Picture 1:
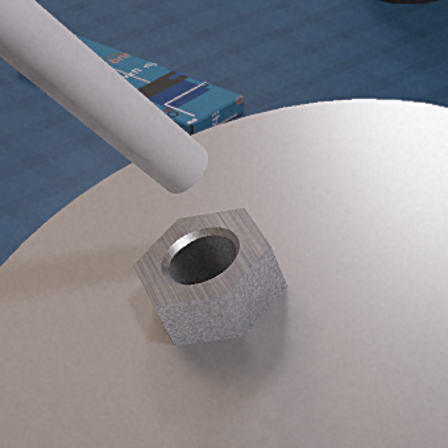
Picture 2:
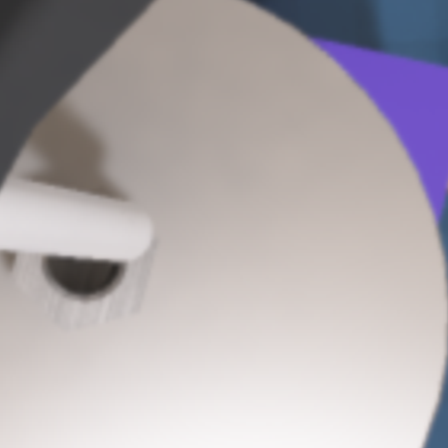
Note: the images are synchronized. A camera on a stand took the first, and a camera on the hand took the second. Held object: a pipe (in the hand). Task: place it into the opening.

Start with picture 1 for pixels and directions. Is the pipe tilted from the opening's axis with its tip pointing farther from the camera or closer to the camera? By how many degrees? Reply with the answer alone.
6° farther
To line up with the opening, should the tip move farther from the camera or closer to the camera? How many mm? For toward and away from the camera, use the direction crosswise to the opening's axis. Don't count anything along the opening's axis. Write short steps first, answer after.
Tip at x=185, y=169, opening at x=200, y=255
Gap along the axis ≈ 13.3 mm
Pushed straight in, it lands at x=212, y=226
Its miss has a component of 20.9 px farther from the camera
Scale that way ≈ 3.41 px/mm
Offset = 20.9 / 3.41 = 6.1 mm
So: 6.1 mm closer
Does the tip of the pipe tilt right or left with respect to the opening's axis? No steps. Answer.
right
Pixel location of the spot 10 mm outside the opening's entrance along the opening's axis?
x=179, y=212
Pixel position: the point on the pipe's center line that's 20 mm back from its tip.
x=107, y=103
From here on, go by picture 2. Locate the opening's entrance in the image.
x=83, y=259
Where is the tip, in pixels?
x=123, y=231
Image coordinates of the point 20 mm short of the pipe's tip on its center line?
x=80, y=224
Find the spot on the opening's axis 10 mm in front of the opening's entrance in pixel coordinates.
x=85, y=259
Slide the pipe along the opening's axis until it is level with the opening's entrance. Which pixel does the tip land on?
x=118, y=233
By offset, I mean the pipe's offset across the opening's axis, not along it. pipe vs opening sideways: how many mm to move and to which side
5.8 mm, left
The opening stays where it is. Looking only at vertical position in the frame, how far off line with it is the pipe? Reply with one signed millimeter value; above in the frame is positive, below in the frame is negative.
+4.4 mm
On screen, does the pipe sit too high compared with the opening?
Yes
